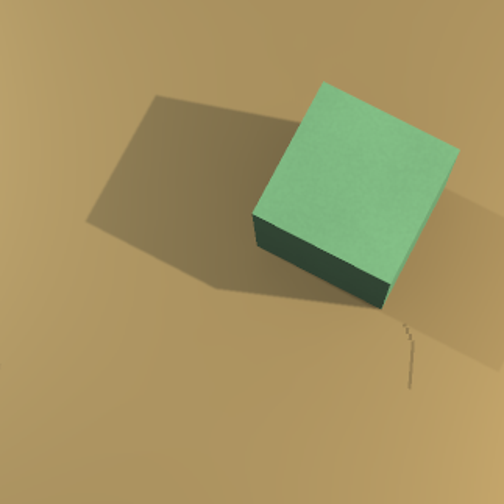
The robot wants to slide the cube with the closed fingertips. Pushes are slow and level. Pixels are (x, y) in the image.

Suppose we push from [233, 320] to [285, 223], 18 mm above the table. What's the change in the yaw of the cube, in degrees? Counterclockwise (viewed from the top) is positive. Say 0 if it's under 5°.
-17
